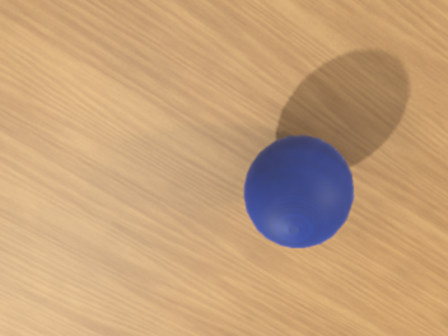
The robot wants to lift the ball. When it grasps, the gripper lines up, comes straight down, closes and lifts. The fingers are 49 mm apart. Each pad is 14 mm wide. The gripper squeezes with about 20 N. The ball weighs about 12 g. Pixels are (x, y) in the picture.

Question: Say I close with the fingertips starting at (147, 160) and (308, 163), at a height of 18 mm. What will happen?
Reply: A finger hits the ball on the way in.
